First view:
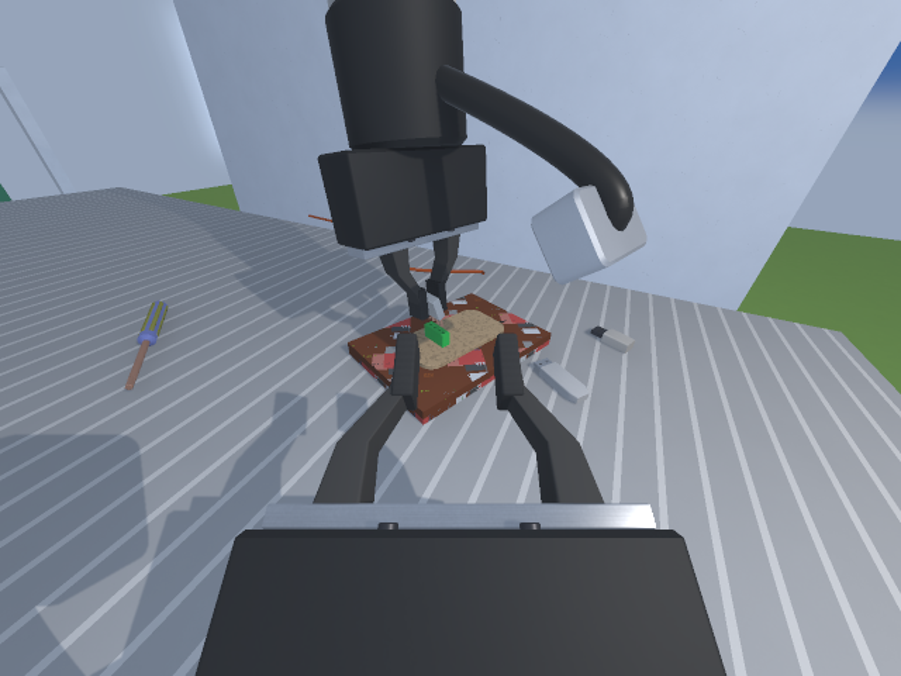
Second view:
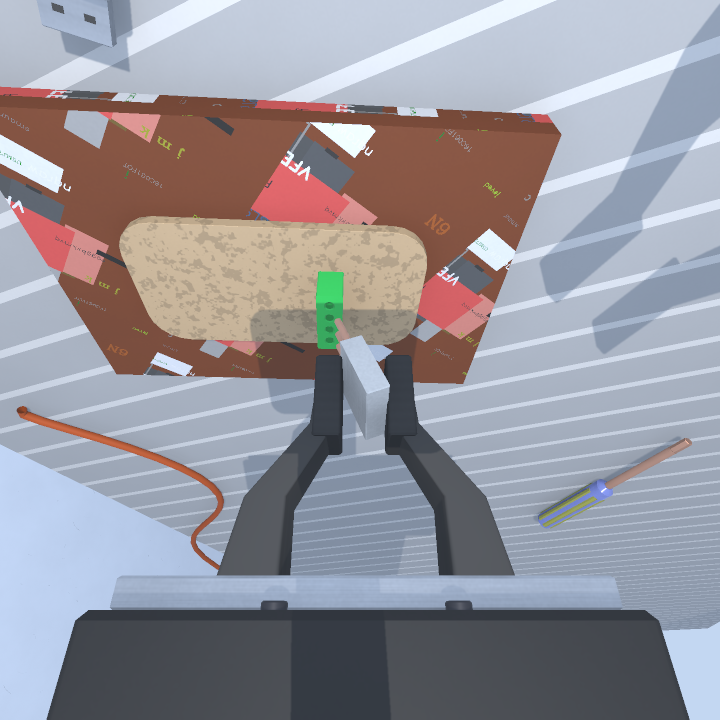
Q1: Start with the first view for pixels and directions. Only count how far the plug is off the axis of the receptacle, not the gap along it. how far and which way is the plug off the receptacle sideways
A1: 1.0 mm left

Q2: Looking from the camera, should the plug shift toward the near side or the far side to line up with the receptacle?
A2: Far side

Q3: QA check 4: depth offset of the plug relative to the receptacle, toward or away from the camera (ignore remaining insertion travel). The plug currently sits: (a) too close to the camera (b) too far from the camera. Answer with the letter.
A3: a

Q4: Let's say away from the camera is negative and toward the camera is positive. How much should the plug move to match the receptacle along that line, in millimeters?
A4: -3.6 mm

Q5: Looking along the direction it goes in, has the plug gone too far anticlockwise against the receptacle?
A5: Yes

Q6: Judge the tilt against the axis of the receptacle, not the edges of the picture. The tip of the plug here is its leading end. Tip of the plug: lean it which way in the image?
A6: Left

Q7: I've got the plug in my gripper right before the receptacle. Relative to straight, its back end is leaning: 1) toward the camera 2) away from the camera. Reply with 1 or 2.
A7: 1

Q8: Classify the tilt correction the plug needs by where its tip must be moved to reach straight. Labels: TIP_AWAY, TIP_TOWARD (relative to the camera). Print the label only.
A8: TIP_TOWARD

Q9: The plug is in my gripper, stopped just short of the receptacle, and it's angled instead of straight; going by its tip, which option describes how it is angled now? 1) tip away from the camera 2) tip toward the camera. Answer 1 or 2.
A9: 1
